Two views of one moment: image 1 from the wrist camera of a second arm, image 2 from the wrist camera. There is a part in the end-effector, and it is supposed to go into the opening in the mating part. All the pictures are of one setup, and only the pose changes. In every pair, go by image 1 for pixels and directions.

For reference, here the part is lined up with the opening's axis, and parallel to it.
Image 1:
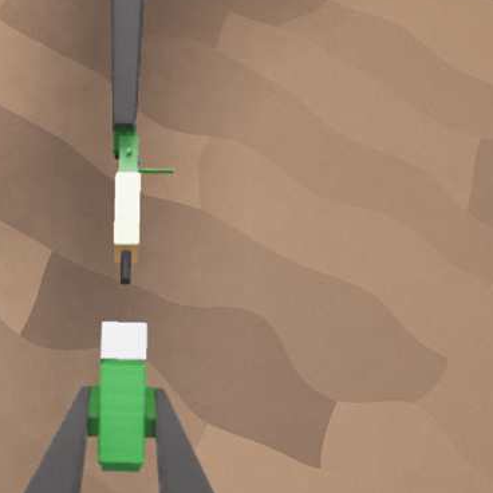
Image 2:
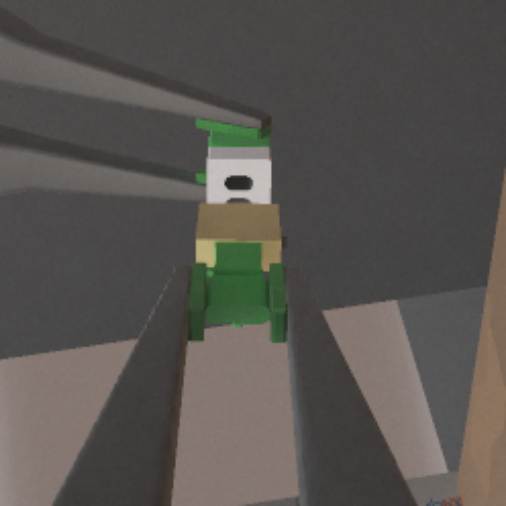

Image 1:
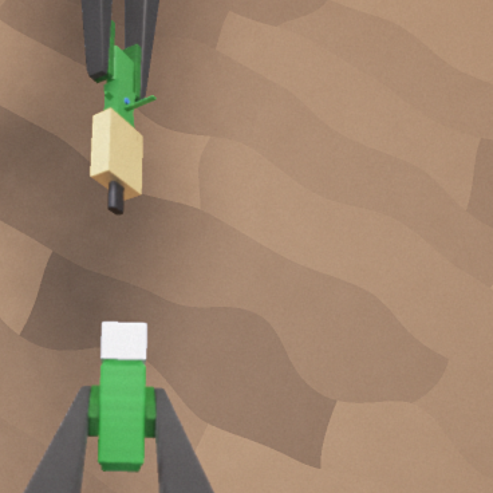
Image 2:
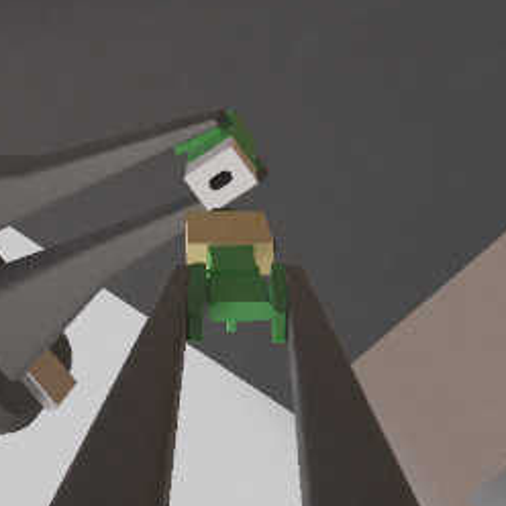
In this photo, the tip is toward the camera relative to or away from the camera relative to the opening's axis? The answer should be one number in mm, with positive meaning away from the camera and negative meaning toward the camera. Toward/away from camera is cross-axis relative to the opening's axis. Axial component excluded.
3

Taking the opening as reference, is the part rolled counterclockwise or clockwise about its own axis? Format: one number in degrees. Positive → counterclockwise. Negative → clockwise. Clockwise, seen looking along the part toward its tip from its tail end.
-36

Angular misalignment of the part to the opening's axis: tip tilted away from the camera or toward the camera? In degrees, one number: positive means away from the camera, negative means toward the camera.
-5

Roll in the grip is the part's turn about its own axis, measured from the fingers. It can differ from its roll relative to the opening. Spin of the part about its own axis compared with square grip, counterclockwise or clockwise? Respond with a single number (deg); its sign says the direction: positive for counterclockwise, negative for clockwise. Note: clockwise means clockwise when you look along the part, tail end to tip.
0

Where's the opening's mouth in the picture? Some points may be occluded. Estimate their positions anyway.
(124, 329)

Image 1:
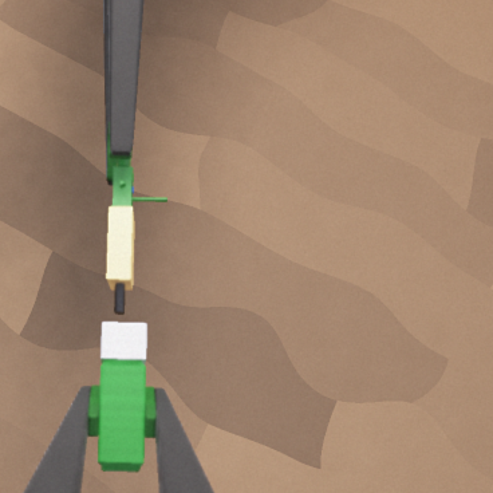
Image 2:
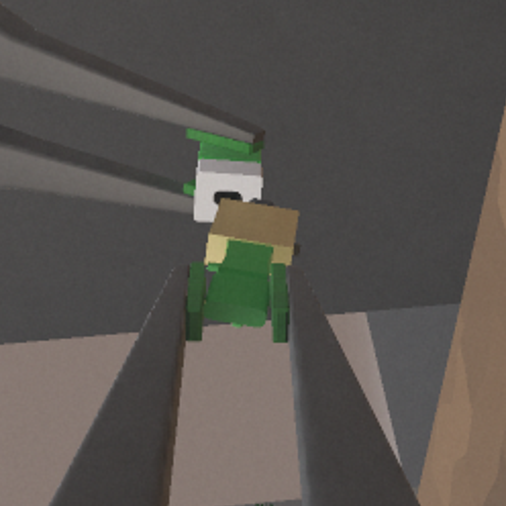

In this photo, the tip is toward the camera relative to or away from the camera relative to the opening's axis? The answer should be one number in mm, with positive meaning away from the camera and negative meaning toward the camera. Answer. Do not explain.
6

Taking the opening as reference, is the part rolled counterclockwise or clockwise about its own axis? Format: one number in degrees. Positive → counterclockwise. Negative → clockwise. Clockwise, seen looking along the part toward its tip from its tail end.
-3

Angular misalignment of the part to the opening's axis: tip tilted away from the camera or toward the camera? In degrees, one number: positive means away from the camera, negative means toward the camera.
6

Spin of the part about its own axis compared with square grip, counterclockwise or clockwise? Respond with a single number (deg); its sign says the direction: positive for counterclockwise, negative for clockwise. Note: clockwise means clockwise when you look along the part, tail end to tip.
-7

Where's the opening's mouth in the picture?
(124, 329)

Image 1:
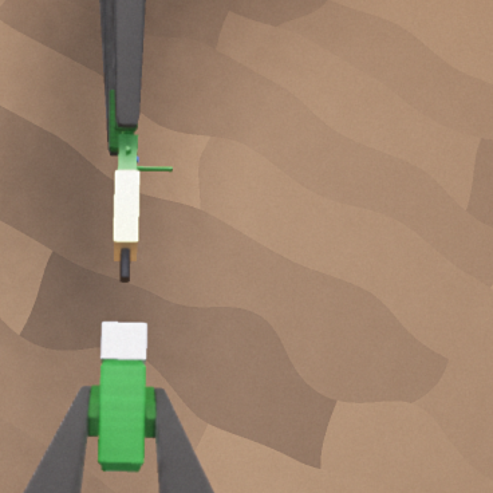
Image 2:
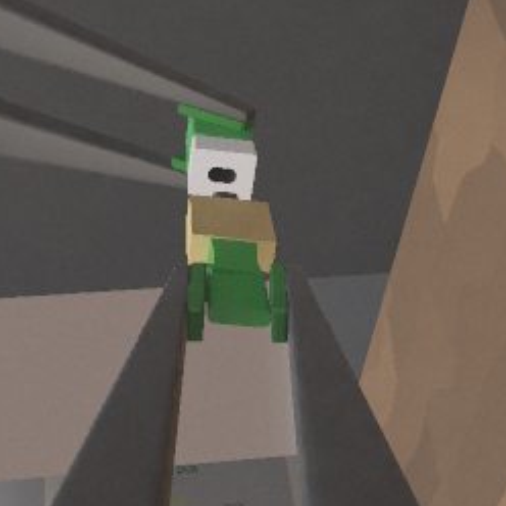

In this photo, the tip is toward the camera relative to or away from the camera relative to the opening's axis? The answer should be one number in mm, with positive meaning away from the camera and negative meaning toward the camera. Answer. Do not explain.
0

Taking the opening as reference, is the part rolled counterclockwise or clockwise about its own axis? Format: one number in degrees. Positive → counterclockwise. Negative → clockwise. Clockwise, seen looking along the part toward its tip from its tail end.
0

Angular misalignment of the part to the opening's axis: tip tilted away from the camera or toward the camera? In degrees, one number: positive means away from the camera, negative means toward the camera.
0

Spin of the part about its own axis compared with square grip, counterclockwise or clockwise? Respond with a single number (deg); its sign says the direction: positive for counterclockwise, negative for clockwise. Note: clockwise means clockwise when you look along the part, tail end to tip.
-7

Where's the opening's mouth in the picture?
(124, 329)

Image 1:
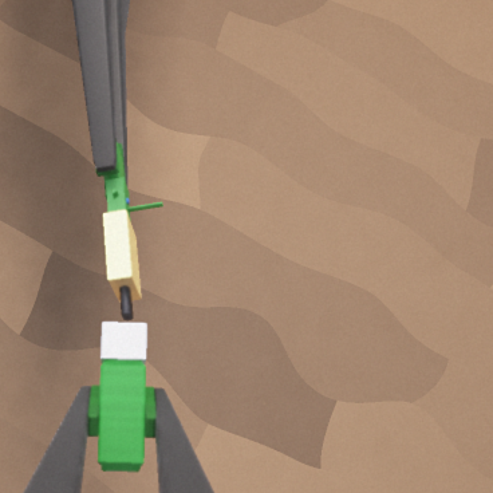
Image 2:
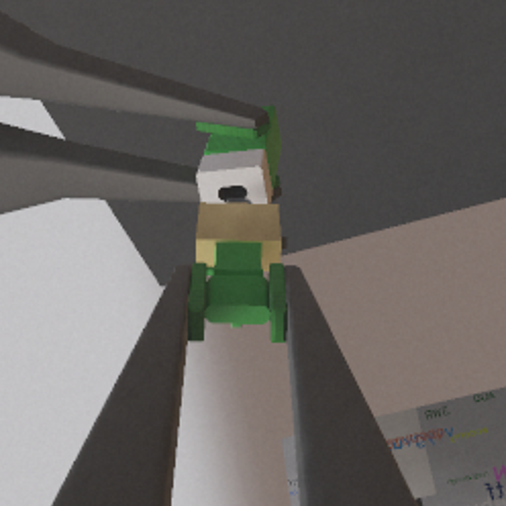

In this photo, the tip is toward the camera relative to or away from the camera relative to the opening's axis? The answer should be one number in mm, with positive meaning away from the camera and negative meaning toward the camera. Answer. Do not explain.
1

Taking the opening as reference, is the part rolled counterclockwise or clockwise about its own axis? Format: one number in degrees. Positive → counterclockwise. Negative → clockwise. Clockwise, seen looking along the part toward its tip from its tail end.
-11

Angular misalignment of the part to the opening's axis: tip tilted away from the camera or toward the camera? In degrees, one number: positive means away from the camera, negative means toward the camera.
-8

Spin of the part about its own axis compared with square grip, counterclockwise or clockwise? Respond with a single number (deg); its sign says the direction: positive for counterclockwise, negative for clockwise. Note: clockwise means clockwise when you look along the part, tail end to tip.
-1

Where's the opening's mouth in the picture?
(124, 329)
